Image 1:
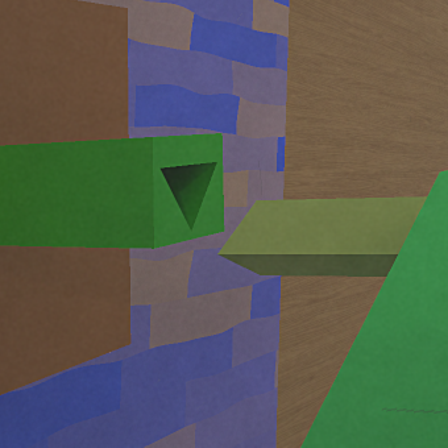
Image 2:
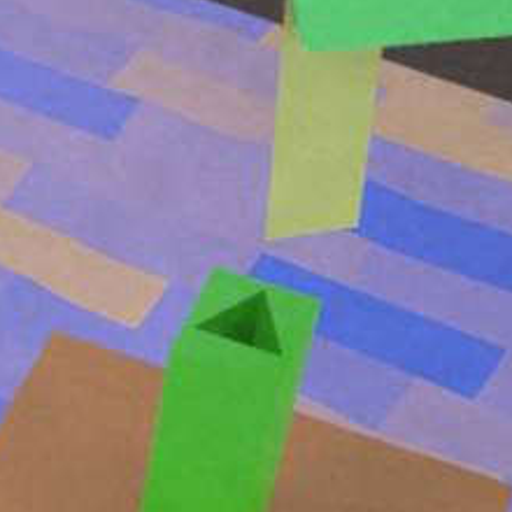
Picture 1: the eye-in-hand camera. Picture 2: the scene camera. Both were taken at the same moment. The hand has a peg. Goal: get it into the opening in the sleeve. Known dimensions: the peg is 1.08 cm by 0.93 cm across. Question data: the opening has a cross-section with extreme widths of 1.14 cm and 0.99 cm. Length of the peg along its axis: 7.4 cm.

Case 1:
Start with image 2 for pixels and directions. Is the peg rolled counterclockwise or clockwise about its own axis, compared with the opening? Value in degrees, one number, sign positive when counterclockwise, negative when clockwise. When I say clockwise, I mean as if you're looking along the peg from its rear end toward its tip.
33
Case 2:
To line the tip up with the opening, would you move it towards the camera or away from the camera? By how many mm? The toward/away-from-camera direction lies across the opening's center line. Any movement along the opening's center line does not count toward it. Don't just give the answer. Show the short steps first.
Image 2: tip at (304, 216), opening at (246, 324)
Image 1: tip at (245, 243), opening at (190, 186)
Let g be the gap along the axis, d the offset away from image 2's camera, and s the offset to the right in image 2
s ≈ 3.8 mm
In image 2 it looks 13.6 mm out along the axis: 0.7 g + 0.71 d - 0.01 s = 13.6
In image 1 it looks 7.9 mm across the axis (down is positive): 0.96 d + 0.27 s = 7.9
Solving: g = 12.2 mm, d = 7.2 mm
Answer: 7.2 mm towards
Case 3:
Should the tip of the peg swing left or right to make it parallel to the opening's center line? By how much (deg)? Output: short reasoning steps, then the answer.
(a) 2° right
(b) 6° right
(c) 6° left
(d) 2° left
Tip at (304, 216)
20 mm back along its center line: (319, 75)
If it were straight, that would be at (337, 80)
The difference has a component of 18.9 px left
At about 9.42 px/mm, that's 18.9 / 9.42 = 2.0 mm
Its rear end leans asin(2.0 / 20) = 6° that way, so its tip points right
Answer: c
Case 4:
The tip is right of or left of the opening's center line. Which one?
Right
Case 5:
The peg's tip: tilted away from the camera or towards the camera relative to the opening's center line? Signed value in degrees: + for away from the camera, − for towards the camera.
-1
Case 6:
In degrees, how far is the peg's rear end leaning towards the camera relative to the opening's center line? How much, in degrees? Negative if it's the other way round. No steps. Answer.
-1
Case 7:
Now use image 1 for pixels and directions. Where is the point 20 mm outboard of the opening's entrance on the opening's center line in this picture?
(301, 184)
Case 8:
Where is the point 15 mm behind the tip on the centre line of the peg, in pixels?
(343, 242)
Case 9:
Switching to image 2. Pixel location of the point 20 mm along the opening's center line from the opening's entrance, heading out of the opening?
(273, 200)
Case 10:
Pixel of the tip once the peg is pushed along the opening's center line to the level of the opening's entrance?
(286, 289)
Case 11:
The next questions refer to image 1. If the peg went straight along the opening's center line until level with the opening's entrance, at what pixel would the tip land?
(178, 241)
